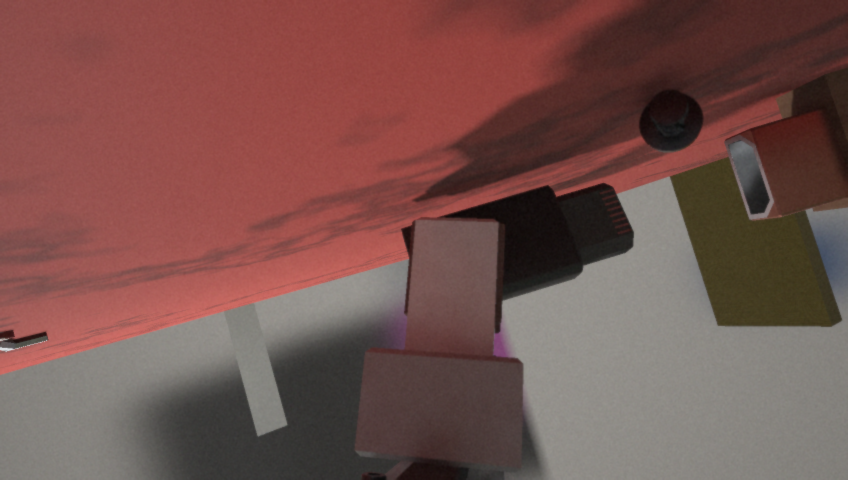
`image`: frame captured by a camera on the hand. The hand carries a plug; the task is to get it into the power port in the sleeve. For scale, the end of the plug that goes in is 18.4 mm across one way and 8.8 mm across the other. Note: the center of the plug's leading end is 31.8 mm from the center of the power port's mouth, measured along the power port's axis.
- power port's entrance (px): (750,176)
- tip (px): (617,215)
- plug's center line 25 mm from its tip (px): (525,242)
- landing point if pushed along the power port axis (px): (740,178)

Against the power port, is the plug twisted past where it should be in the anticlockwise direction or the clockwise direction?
anticlockwise

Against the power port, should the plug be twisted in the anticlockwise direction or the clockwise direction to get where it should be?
clockwise

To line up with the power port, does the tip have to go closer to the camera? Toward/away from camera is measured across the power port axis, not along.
yes

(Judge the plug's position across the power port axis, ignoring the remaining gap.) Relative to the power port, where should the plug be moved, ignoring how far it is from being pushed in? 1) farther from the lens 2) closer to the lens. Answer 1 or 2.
2

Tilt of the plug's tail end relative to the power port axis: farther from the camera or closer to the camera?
closer

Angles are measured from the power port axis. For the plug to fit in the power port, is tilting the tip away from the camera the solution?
No
